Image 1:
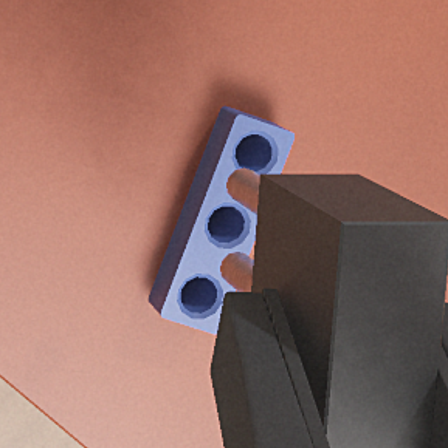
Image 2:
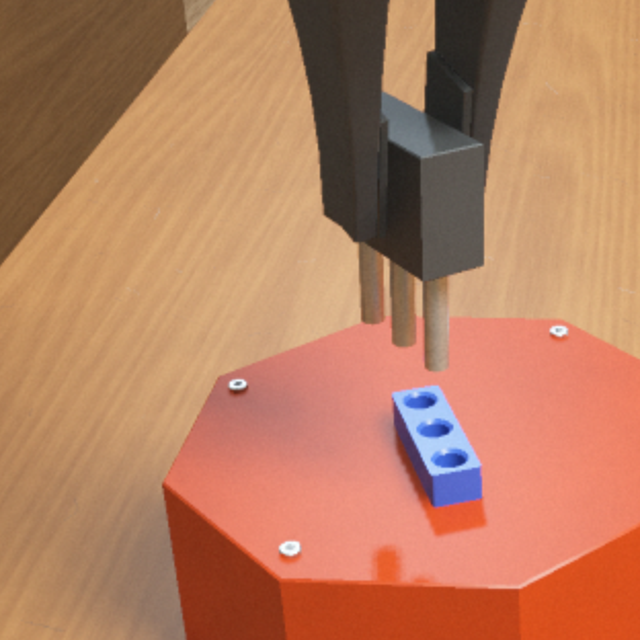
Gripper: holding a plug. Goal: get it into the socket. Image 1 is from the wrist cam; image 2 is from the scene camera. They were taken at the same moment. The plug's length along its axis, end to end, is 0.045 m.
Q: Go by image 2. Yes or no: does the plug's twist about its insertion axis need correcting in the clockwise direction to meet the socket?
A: Yes

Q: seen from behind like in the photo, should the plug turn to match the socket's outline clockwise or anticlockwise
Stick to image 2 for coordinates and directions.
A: clockwise

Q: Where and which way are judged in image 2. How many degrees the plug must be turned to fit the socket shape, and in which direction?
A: 17° clockwise

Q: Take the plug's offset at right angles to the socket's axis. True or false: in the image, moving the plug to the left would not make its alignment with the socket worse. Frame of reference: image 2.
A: False

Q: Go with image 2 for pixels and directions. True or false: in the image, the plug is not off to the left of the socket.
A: False

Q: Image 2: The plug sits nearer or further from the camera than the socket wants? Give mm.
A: Nearer, 3 mm.

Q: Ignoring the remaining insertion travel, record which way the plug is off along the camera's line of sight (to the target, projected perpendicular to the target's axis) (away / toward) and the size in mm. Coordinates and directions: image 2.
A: Toward, 3 mm

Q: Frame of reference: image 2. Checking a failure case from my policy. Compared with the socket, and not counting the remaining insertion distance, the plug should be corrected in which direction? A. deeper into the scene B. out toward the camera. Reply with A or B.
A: A

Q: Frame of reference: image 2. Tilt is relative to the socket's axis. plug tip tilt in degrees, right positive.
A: -2

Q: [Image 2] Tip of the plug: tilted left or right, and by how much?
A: Left by 2°

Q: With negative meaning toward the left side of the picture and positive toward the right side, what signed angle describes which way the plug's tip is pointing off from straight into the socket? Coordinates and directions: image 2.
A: -2°
